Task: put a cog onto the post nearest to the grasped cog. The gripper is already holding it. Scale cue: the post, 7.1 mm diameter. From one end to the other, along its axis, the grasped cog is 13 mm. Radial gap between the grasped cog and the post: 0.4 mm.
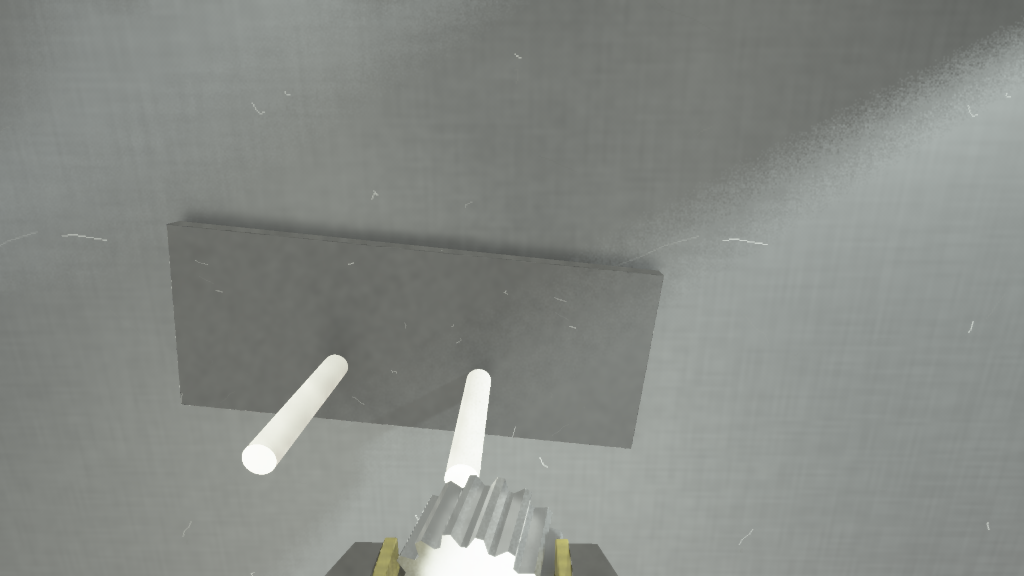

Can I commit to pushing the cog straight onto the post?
No. Tilt the cog's back end 11° right and 3° towards the camera, pivoting on its leading end. Move the cog 7 mm left and 4 mm away from the camera. Then slide it straight on.
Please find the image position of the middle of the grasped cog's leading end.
(491, 536)
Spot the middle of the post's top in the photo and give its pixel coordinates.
(461, 479)
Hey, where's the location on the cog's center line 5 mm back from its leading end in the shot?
(483, 560)
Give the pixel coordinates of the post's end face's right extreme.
(478, 481)
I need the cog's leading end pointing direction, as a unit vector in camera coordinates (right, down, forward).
[0.21, -0.29, 0.93]
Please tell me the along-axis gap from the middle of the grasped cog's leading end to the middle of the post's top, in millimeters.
19 mm
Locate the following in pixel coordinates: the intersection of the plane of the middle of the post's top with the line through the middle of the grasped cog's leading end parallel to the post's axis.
(496, 467)
